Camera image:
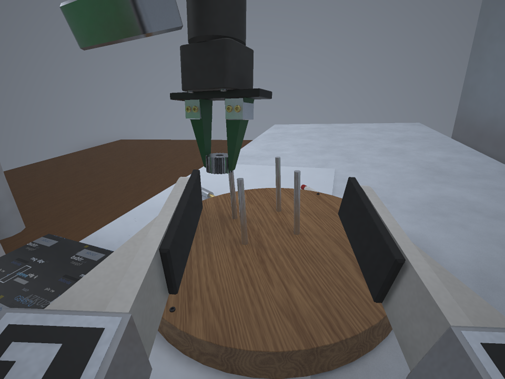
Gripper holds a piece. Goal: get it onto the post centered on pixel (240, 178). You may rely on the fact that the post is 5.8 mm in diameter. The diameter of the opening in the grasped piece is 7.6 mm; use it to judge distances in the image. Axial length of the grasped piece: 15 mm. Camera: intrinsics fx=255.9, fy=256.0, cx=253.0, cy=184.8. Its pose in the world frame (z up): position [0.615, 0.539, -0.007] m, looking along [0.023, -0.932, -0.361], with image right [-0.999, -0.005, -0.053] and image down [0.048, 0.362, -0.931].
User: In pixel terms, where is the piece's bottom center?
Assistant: (220, 170)
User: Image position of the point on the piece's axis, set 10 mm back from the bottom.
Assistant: (219, 160)
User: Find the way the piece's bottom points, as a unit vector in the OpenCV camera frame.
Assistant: [-0.01, 0.96, 0.29]
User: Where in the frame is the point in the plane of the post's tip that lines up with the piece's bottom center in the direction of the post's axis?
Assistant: (220, 172)
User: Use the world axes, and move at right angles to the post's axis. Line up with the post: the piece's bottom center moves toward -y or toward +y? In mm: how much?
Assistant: Can't tell exactly from this view: somewhere between 18.0 mm +y and 29.0 mm +y. I'd look again from closer, or from another side.
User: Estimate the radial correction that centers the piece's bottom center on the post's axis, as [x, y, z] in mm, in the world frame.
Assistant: [-20.0, 21.1, 0.0]
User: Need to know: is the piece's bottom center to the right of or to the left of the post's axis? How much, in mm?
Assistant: 17.3 mm left
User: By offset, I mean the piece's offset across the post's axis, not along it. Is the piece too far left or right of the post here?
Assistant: left
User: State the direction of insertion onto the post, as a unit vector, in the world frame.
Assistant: [0.00, 0.00, -1.00]
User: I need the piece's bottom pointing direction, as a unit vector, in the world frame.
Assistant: [0.07, 0.08, -0.99]
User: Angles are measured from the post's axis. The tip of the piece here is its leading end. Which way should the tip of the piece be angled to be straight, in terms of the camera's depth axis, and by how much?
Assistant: Away from the camera, 4°
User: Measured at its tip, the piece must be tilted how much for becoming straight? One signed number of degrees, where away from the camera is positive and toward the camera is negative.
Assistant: +4°
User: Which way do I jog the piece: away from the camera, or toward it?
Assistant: toward
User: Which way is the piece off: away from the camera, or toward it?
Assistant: away
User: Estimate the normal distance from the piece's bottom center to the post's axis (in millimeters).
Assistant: 29.0
